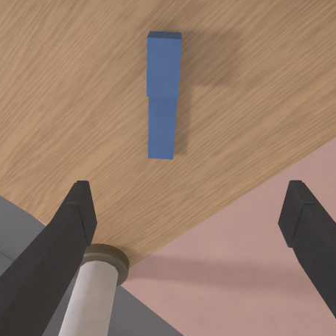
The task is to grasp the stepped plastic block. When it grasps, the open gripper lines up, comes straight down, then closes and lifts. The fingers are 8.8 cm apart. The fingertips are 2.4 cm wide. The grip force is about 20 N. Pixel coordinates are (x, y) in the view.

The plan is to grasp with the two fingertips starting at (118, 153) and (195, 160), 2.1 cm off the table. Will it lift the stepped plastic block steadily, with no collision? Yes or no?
No
